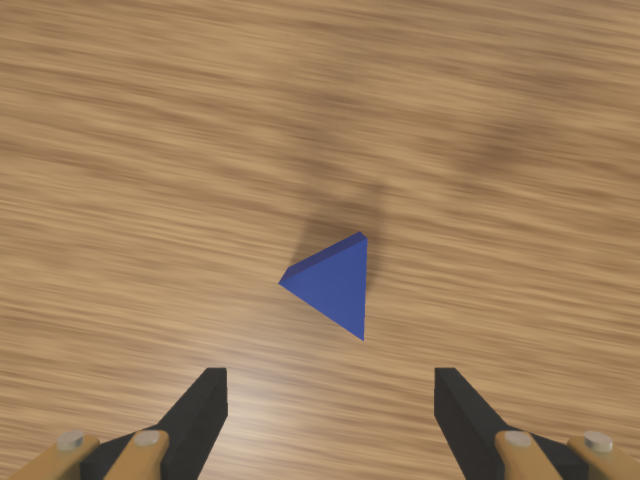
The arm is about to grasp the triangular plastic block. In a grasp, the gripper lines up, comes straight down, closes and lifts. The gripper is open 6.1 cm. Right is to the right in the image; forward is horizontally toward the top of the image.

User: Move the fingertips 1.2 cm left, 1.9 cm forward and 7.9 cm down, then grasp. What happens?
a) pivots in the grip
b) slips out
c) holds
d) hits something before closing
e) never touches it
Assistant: c

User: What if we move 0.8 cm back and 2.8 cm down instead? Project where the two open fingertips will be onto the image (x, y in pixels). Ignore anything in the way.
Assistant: (246, 376) and (413, 376)

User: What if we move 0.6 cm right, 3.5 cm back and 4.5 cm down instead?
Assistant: (269, 424) and (418, 424)
